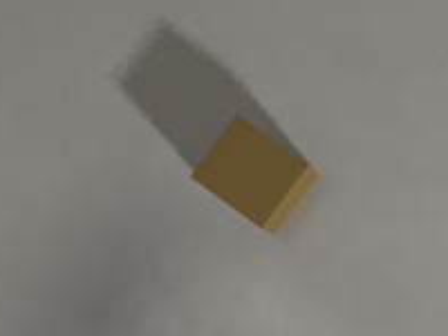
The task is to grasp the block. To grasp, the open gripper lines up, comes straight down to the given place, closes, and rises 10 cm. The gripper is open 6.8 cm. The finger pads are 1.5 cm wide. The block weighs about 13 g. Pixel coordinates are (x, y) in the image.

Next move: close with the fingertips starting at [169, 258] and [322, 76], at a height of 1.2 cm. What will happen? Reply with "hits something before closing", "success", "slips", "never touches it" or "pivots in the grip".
success
